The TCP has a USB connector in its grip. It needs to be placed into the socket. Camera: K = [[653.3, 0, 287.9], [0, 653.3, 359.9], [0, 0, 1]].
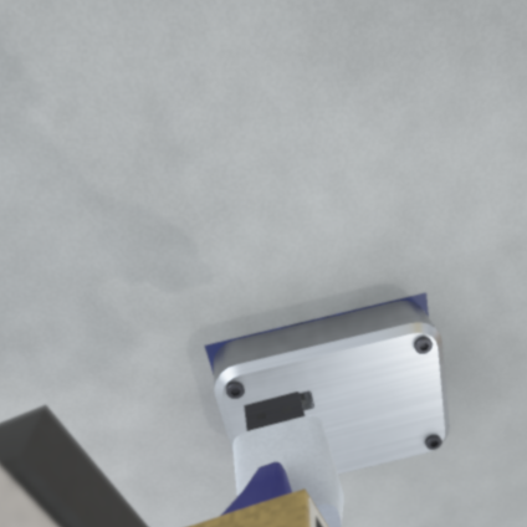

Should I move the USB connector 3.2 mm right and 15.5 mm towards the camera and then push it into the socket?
Not yet. That move goes the wrong way. Shift the USB connector 3.2 mm right and 15.5 mm away from the camera. Then push it straight in.
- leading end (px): (273, 405)
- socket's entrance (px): (287, 405)
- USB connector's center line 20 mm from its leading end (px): (284, 466)
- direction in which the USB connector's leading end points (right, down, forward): [-0.12, -0.51, 0.85]
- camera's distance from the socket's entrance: 16.5 cm

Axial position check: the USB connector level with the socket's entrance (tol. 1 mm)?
no
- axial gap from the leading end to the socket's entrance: 21.1 mm
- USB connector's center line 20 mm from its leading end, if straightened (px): (284, 466)
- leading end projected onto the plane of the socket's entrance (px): (264, 356)
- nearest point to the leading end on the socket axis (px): (299, 458)
